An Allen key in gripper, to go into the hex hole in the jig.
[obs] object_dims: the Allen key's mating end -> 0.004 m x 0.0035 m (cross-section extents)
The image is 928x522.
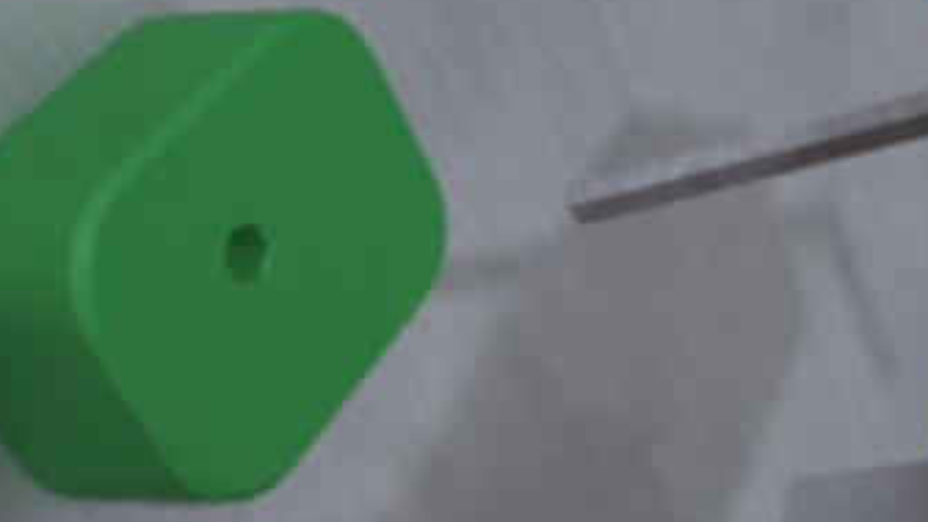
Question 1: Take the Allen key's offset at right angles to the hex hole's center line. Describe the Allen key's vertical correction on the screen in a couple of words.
Move it down

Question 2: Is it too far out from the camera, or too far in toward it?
Too far out from the camera, 2 mm.

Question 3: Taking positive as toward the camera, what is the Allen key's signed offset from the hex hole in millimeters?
-2 mm

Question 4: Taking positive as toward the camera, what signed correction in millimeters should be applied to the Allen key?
+2 mm

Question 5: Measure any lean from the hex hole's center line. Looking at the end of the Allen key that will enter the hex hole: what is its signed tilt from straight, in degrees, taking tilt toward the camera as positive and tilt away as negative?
4°

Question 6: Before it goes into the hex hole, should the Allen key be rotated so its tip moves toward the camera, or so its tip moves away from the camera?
It should be rotated so its tip moves away from the camera.

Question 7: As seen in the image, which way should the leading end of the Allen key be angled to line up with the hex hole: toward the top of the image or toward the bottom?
top
